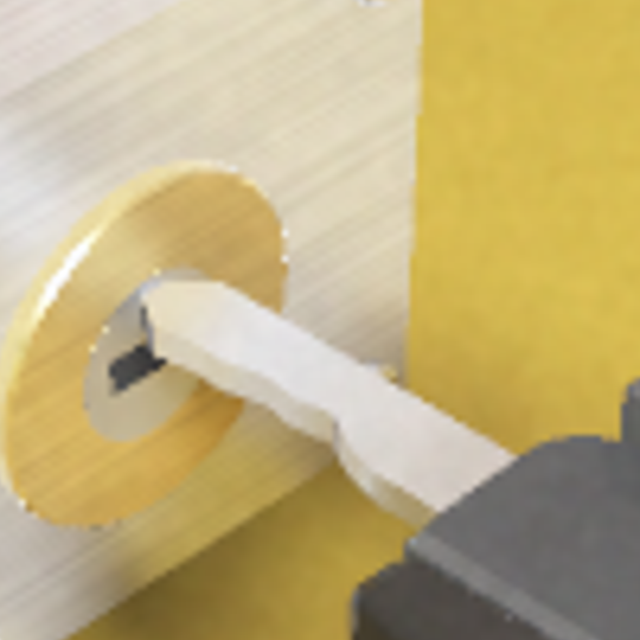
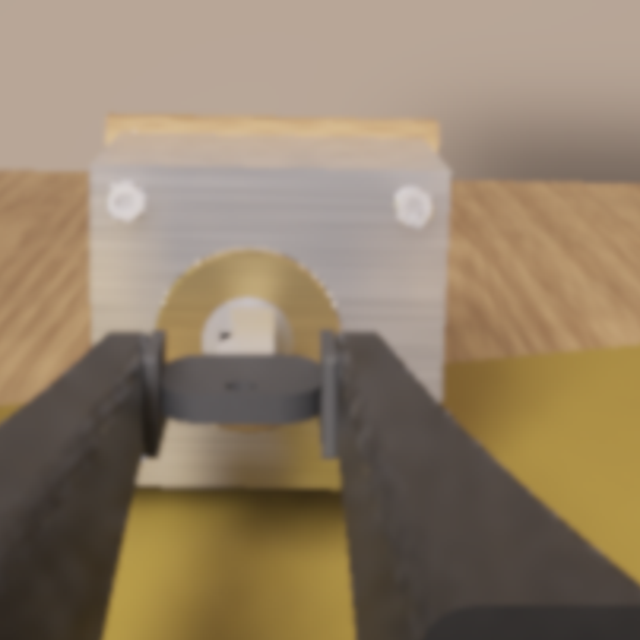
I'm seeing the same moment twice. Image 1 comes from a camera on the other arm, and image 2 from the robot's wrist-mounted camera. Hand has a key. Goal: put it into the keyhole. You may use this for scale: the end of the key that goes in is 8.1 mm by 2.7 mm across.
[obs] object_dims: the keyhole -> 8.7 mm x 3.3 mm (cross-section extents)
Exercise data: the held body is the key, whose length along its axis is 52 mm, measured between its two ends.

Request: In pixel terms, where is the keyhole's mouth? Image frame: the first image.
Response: (152, 354)

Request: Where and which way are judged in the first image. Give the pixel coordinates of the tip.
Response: (153, 304)

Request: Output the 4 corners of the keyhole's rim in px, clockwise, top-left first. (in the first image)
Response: (109, 362), (194, 310), (194, 346), (110, 398)

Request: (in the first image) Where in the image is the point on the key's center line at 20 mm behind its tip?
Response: (355, 427)

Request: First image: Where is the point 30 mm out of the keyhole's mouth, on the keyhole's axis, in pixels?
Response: (458, 542)

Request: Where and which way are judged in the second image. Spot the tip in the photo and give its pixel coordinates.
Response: (248, 314)

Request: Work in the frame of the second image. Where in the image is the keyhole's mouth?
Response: (247, 342)

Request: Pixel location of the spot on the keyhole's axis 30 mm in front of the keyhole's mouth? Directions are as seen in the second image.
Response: (243, 396)

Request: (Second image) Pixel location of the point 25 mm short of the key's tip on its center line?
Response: (244, 354)

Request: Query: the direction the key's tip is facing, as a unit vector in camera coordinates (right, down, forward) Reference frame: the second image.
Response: [0.00, -0.20, 0.98]

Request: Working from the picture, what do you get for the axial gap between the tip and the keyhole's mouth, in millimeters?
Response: 0

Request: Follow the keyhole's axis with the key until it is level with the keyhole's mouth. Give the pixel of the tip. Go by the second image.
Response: (248, 313)

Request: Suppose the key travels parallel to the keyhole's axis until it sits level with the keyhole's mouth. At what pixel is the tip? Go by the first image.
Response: (152, 304)

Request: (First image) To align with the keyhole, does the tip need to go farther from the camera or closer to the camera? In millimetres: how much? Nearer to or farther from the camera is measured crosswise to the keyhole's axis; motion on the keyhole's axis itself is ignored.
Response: 3 mm farther

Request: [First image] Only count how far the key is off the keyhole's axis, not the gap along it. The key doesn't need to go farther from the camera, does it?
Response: Yes, it does.

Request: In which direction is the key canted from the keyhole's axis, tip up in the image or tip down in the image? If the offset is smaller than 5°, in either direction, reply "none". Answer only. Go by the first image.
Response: none

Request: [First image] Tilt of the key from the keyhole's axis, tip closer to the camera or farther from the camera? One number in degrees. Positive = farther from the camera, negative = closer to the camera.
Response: 0.0

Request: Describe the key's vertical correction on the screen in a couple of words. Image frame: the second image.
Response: Move it down

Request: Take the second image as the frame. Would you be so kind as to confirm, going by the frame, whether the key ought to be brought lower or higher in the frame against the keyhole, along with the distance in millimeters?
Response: Lower, 5 mm
